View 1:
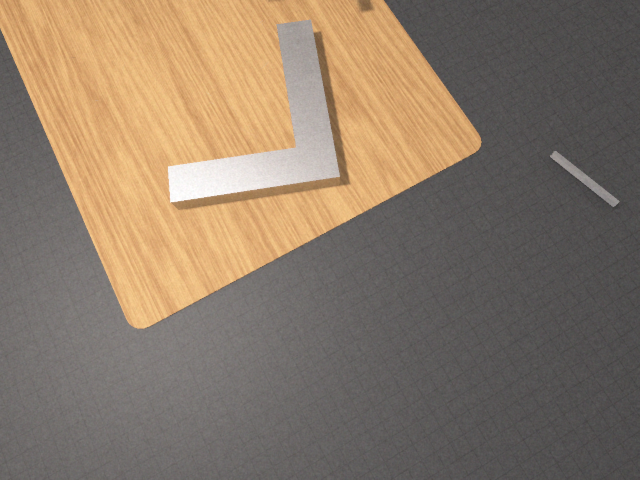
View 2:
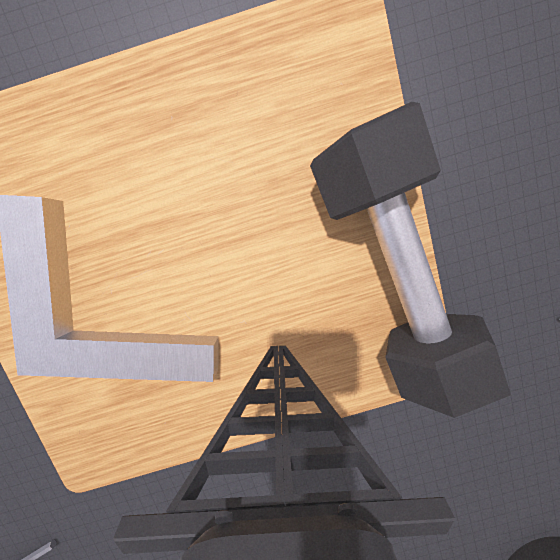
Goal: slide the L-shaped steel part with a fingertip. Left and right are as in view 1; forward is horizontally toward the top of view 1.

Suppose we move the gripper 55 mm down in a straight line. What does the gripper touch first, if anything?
Nothing
